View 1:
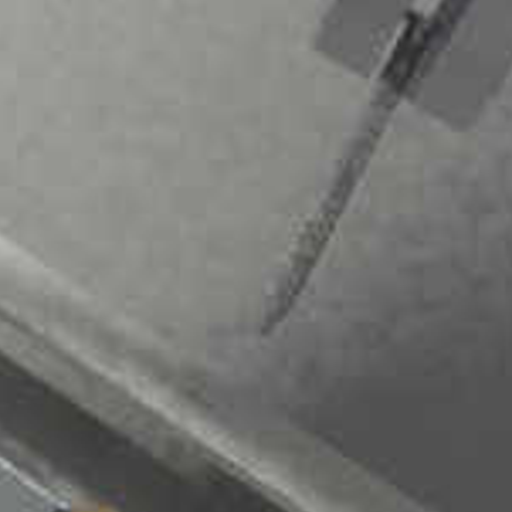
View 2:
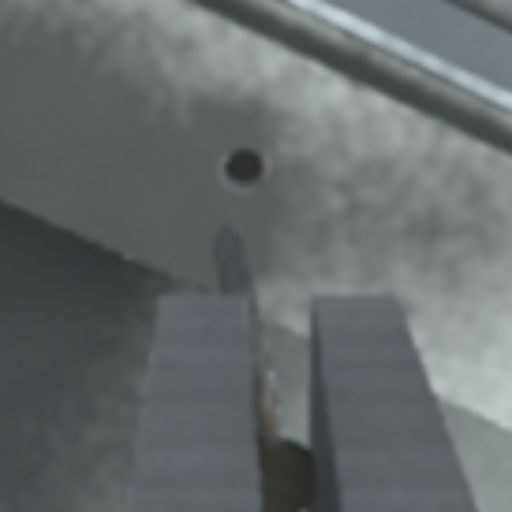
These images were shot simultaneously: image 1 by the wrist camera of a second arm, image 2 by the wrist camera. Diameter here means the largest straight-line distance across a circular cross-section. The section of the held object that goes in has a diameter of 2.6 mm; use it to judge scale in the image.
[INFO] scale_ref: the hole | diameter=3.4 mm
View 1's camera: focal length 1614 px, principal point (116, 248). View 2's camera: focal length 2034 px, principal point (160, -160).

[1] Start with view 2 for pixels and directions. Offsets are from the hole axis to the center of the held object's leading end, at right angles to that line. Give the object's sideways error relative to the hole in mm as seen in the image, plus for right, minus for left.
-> -2 mm
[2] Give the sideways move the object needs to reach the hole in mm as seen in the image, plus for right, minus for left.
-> +2 mm
